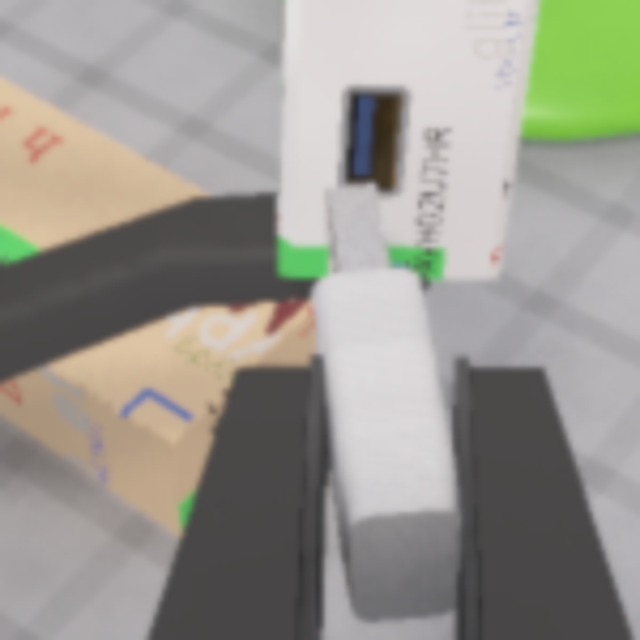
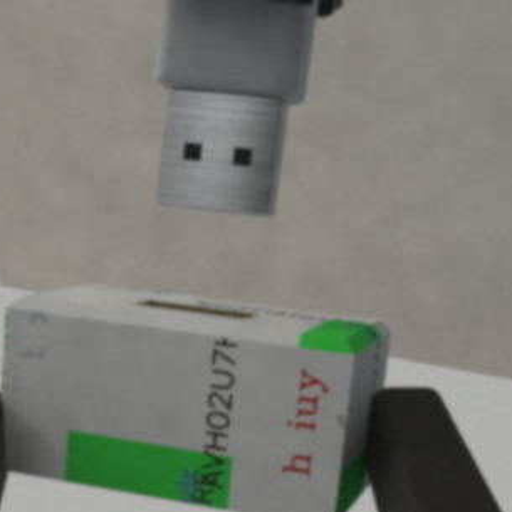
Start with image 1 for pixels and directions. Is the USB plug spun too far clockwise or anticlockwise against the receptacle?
anticlockwise
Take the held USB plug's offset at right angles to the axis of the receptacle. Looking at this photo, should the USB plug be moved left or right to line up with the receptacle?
It should be moved right.
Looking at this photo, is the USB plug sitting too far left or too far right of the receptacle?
It's sitting too far left.
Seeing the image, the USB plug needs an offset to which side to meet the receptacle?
The right
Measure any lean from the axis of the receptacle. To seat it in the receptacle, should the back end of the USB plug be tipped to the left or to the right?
left
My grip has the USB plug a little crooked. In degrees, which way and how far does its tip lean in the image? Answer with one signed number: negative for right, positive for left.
5°
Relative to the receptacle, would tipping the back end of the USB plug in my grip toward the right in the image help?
No
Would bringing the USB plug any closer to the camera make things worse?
No
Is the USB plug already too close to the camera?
No
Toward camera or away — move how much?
1.6 mm toward the camera.
